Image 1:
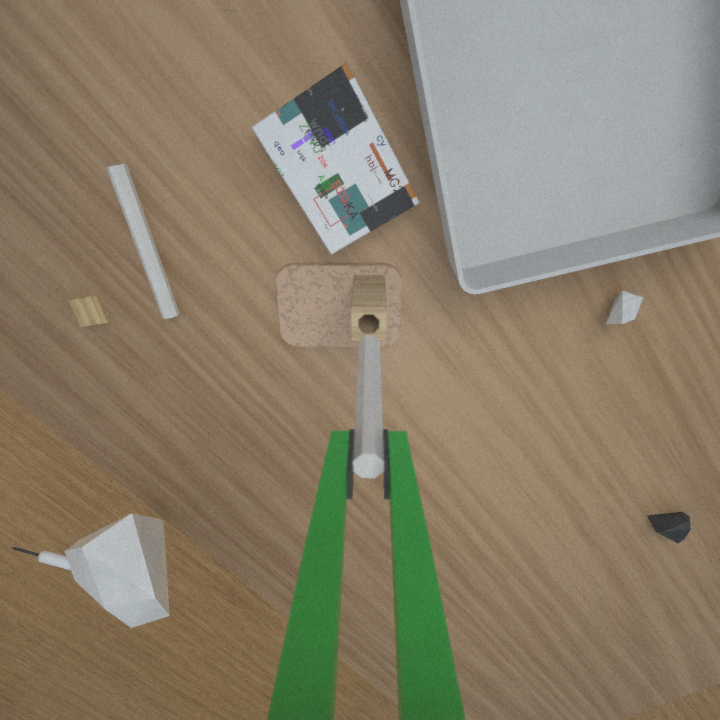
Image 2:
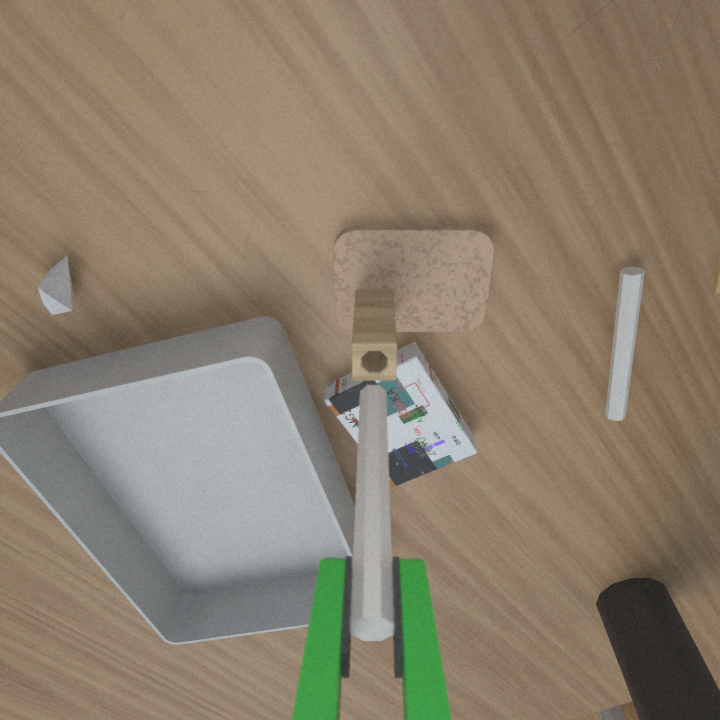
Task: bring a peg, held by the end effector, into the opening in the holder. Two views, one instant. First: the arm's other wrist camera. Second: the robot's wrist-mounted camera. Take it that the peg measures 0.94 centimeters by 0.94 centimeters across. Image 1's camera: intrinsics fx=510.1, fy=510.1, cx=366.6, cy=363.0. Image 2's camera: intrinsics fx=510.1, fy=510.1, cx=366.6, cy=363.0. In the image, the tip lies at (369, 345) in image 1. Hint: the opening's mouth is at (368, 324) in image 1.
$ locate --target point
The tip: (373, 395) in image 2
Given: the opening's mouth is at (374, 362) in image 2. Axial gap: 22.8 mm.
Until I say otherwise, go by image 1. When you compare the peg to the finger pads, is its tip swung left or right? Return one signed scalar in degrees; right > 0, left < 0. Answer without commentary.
0
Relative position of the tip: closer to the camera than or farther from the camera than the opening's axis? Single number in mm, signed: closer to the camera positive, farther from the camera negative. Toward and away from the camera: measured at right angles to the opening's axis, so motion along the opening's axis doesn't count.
-0.4
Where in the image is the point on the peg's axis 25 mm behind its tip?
(369, 371)
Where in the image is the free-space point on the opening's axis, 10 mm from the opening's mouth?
(368, 332)
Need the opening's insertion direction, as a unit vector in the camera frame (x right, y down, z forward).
[0.01, -0.46, 0.89]
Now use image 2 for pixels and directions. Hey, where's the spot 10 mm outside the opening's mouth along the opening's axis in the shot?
(374, 376)
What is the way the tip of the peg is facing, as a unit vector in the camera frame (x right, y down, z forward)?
[0.01, -0.54, 0.84]
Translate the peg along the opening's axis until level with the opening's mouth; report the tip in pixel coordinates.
(373, 361)
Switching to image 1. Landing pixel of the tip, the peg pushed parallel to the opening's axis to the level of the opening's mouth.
(369, 325)
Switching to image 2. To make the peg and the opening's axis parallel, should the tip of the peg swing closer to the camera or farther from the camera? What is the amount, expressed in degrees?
0°
